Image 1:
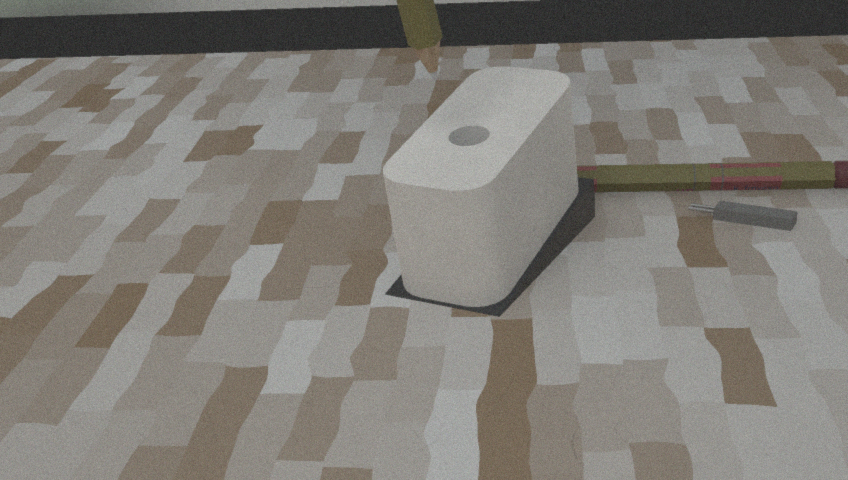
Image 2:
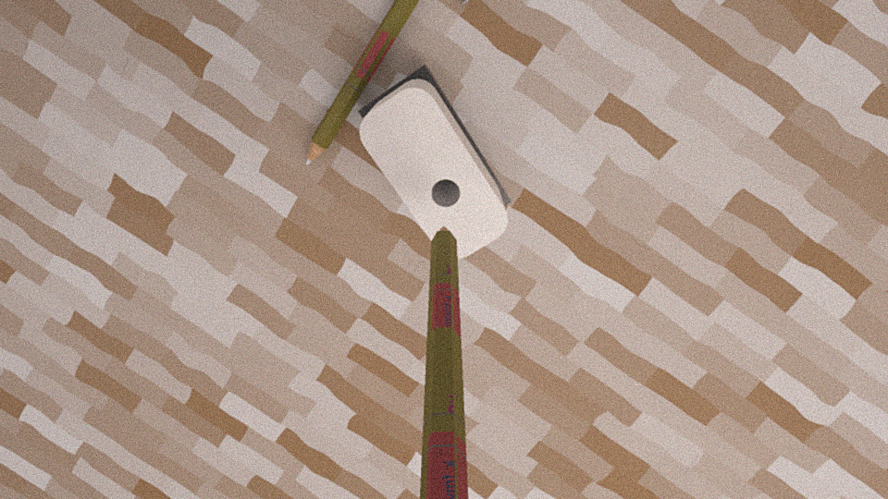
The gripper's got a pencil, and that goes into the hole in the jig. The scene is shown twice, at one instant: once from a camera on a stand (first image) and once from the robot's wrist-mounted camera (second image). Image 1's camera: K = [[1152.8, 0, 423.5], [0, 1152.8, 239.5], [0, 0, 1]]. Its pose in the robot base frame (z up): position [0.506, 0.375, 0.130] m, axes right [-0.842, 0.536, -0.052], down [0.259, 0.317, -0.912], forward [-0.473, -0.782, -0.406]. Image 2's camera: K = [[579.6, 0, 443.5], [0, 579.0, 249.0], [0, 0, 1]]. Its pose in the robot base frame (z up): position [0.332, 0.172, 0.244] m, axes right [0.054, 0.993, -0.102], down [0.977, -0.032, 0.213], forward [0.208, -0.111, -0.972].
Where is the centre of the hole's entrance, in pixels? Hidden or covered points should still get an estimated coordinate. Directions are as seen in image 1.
x=469, y=135

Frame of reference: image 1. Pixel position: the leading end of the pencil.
x=435, y=79

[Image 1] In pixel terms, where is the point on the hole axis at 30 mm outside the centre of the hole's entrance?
x=454, y=22

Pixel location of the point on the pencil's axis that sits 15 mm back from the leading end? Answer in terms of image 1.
x=420, y=23

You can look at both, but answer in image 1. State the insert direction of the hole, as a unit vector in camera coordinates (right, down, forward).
[0.14, 0.83, 0.55]

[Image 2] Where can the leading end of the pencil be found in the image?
x=444, y=227

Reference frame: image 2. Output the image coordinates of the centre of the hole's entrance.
x=445, y=193

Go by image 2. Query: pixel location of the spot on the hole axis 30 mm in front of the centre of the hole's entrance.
x=445, y=219

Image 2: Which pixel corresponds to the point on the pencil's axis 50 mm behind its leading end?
x=444, y=309

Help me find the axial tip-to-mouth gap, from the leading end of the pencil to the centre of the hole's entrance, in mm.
17.5 mm

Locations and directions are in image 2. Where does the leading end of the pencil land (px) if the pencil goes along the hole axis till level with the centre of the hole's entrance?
x=444, y=211

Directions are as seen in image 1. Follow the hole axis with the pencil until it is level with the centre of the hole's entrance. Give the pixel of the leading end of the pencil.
x=444, y=144

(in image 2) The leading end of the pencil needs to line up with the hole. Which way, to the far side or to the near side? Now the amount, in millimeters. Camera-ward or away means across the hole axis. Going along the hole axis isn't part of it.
near side, 6.7 mm

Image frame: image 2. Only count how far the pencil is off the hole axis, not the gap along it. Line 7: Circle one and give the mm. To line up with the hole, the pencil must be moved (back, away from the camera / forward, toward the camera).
Forward, toward the camera, 6.7 mm

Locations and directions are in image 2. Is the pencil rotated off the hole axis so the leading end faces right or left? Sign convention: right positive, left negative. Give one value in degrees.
0

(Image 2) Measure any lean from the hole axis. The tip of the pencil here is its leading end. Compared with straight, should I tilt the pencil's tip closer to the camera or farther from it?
Farther from the camera.

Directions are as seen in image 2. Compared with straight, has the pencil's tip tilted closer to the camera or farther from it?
Closer to the camera.

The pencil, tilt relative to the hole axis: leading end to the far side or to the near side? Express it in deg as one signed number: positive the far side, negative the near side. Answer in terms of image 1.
+3
